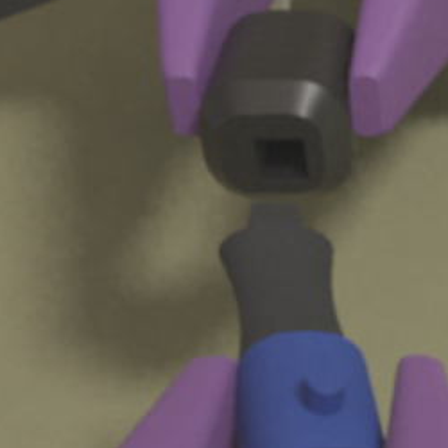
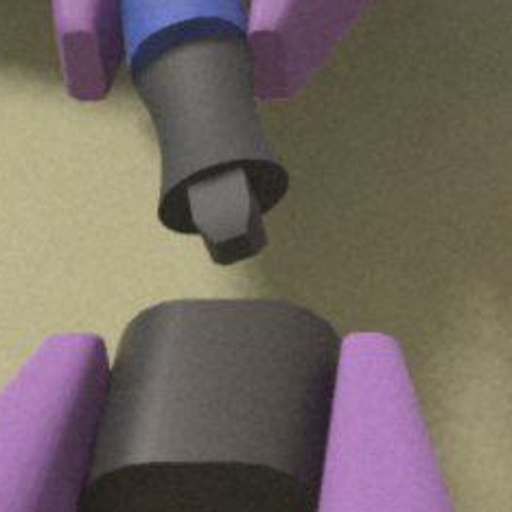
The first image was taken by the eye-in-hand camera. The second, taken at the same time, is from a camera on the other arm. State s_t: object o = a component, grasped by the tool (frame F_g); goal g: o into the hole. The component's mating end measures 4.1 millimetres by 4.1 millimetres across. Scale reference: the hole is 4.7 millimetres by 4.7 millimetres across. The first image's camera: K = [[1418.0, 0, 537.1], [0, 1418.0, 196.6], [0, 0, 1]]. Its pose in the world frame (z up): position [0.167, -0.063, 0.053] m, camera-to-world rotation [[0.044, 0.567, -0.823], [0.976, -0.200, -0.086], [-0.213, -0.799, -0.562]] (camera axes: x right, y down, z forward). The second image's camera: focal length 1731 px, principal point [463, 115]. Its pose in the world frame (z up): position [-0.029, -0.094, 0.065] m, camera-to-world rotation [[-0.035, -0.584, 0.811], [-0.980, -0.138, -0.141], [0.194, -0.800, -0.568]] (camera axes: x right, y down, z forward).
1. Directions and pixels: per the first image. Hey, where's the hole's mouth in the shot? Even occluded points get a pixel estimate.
[281, 160]

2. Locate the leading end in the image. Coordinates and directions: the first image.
[269, 212]

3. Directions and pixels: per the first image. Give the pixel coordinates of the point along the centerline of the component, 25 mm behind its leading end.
[303, 398]

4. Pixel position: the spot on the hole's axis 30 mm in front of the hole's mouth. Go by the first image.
[224, 375]

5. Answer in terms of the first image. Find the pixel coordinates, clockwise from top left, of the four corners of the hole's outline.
[253, 139], [303, 139], [308, 180], [259, 180]

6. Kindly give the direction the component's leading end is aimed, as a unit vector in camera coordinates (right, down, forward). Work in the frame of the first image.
[-0.25, -0.55, 0.80]

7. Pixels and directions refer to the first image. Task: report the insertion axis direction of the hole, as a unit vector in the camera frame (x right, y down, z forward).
[0.00, -0.58, 0.81]

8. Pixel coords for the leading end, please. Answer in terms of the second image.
[235, 249]

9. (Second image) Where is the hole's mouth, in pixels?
[228, 362]

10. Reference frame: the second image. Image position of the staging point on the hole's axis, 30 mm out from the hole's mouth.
[274, 102]

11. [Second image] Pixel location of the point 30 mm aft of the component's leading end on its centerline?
[185, 24]

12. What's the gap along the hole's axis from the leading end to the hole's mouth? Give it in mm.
10.1 mm

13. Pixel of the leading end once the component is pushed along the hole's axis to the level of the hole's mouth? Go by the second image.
[216, 348]

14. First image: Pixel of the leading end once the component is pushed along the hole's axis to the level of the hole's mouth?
[286, 149]

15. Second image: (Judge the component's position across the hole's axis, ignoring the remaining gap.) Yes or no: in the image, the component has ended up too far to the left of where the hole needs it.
Yes

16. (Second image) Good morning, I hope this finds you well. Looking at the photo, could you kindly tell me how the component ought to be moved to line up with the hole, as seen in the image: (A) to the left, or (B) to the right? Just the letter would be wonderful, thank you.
B

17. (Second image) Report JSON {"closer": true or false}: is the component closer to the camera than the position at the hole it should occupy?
{"closer": true}

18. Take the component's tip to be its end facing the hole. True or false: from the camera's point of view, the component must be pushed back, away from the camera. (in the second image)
True

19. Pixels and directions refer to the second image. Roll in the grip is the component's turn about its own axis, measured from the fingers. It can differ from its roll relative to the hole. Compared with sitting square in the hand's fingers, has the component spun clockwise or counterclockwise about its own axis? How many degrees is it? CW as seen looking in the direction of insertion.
clockwise, 13 degrees

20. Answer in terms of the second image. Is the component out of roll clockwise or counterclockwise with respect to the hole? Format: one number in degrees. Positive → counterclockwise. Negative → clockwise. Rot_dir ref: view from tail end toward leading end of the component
-13

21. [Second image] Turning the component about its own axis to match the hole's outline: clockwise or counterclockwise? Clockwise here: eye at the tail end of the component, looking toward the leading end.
counterclockwise

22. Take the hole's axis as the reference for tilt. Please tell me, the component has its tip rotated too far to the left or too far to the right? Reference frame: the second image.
Too far to the right.

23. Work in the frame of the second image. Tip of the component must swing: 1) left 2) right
1

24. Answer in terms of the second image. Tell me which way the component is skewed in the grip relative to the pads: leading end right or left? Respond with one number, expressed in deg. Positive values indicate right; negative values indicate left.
15

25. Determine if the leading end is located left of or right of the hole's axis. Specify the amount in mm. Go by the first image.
right, 0.2 mm

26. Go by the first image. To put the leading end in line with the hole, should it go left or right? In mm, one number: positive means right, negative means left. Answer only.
-0.2
